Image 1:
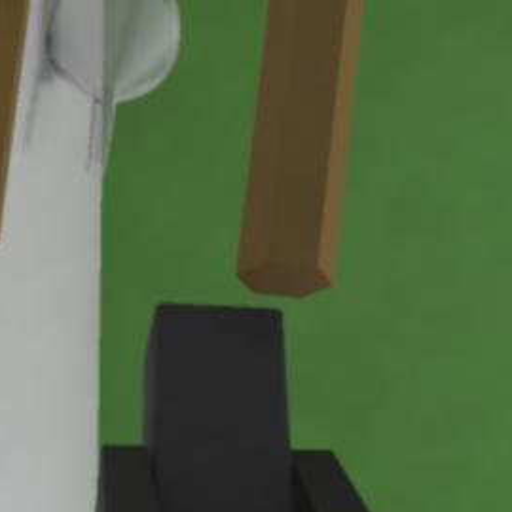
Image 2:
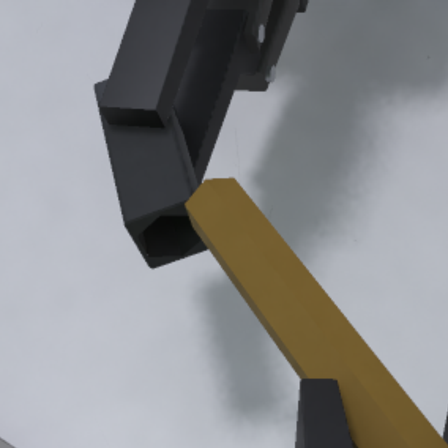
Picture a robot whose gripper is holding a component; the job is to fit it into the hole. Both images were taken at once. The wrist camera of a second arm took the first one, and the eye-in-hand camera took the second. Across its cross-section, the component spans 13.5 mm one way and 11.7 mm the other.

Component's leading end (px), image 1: (283, 280)

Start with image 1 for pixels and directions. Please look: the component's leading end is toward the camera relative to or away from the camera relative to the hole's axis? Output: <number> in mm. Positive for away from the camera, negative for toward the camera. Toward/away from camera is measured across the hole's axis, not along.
-9.3

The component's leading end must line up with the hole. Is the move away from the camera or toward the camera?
Away
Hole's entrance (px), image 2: (171, 236)

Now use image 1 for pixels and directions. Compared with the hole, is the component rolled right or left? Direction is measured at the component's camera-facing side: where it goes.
Left
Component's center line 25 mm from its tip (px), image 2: (270, 278)
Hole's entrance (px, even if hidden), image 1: (209, 335)
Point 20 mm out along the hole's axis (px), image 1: (207, 229)
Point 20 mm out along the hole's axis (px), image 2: (190, 310)
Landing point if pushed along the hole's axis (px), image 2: (211, 195)

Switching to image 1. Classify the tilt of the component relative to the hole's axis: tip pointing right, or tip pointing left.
Left

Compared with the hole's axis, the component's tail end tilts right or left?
Right
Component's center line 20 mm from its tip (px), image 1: (298, 149)

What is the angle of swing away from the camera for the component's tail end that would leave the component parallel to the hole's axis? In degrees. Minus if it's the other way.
14
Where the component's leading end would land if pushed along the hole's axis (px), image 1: (284, 292)
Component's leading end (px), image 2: (213, 202)

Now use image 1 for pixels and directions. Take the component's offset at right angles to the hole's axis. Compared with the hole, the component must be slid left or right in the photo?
Left

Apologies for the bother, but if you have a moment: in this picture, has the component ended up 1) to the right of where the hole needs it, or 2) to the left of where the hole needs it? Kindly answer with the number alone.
1

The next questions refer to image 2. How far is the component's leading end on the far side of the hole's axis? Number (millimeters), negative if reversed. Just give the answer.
-9.5
